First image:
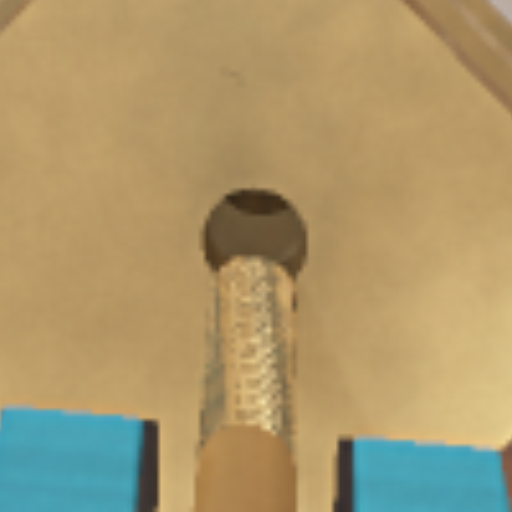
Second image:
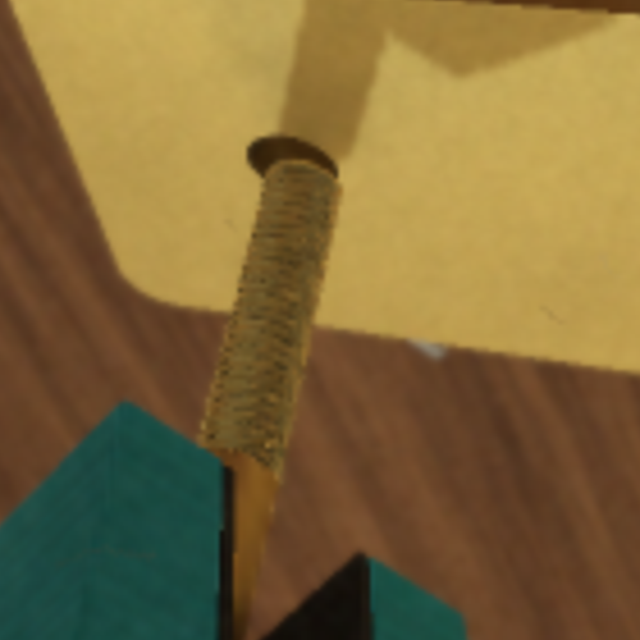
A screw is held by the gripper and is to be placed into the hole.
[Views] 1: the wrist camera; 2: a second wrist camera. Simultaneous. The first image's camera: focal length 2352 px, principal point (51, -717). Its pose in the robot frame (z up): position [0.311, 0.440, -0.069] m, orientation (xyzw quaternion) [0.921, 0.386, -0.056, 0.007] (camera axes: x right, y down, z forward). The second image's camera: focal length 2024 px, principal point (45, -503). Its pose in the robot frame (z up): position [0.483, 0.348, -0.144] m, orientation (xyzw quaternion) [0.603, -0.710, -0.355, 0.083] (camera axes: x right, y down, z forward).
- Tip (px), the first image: (253, 296)
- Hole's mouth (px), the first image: (255, 241)
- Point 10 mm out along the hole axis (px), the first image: (251, 299)
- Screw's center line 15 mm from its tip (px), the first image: (249, 403)
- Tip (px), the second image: (304, 182)
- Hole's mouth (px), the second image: (292, 165)
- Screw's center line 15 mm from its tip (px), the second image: (262, 361)
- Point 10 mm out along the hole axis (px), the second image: (262, 280)
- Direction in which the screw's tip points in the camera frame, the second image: [0.30, -0.58, 0.76]
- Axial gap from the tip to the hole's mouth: 3 mm
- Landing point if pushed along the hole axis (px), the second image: (312, 152)
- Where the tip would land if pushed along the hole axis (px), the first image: (254, 281)
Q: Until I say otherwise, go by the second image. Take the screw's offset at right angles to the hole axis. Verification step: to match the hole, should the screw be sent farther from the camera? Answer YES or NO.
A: YES
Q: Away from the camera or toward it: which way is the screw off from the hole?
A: toward
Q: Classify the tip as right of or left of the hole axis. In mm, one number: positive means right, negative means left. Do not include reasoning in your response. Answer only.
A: +1
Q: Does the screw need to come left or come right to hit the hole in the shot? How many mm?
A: Left, 1 mm
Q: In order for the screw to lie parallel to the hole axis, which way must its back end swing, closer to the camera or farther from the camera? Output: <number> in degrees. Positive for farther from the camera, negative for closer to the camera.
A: +2.2
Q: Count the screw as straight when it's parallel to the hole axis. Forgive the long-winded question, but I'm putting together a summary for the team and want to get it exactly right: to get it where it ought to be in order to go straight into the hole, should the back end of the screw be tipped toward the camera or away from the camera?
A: Away
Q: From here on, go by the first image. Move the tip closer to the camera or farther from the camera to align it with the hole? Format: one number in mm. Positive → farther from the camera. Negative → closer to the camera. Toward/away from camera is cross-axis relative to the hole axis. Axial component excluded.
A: -3
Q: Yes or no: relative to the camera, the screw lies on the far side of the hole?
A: Yes
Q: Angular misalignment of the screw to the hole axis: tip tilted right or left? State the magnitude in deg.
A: 0.4 degrees left
